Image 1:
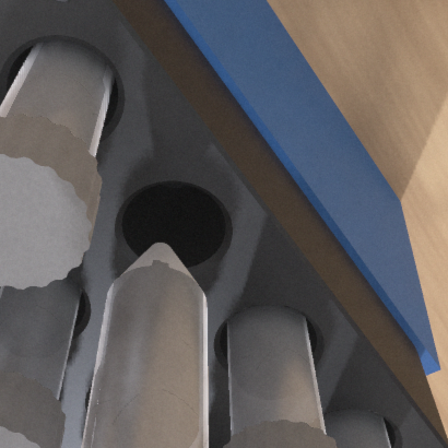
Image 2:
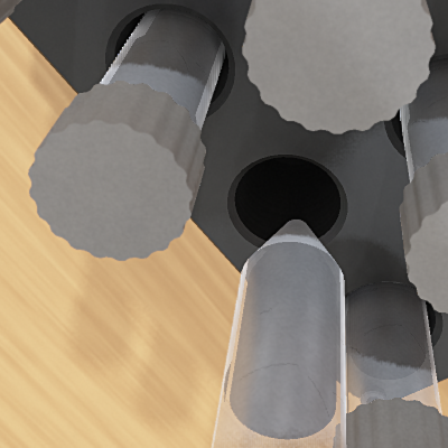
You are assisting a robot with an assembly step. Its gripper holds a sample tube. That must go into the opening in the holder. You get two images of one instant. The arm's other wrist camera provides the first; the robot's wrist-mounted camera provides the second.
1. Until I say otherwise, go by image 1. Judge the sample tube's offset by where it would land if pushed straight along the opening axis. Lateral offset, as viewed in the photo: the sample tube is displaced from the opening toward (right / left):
Left

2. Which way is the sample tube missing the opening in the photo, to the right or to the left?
It's missing it to the left.

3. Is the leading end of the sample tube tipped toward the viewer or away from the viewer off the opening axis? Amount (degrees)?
0°

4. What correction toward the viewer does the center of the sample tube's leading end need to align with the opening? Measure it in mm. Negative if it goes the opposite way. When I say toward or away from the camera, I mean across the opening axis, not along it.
0

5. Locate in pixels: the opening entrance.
[173, 231]

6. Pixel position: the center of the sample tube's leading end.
[160, 251]

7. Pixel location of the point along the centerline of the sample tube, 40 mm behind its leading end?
[149, 391]

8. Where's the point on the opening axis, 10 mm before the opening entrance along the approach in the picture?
[171, 258]

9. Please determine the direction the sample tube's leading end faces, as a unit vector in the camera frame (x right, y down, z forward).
[0.09, -0.49, 0.87]

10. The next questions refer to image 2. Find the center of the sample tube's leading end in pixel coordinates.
[296, 229]

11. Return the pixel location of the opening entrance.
[287, 206]

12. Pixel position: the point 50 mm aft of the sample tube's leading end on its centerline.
[281, 417]

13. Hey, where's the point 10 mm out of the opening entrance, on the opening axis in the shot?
[284, 233]

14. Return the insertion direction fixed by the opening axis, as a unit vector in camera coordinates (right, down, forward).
[0.09, -0.49, 0.87]

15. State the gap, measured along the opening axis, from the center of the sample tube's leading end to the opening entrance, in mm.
8 mm

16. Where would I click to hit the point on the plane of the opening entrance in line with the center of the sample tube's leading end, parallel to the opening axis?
[298, 207]

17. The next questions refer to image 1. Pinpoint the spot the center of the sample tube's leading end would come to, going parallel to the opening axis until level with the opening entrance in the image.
[162, 230]
